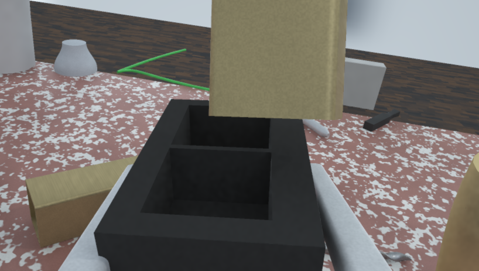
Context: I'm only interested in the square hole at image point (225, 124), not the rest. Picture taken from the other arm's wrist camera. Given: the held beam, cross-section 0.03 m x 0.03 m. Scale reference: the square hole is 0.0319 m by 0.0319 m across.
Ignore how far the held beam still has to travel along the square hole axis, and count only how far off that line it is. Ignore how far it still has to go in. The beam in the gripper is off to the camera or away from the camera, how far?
To the camera, 28.9 mm.

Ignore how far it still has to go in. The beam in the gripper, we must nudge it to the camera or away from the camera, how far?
Away from the camera, 28.9 mm.

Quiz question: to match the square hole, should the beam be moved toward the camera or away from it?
Away from it

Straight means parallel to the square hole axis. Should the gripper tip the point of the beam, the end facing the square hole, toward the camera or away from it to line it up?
Away from it

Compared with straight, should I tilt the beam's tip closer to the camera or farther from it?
Farther from the camera.

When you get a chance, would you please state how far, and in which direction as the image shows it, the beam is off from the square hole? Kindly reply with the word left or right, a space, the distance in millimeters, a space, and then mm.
right 16.5 mm

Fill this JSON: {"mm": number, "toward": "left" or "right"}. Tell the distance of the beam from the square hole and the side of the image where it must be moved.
{"mm": 16.5, "toward": "left"}

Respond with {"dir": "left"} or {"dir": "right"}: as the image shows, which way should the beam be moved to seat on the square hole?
{"dir": "left"}
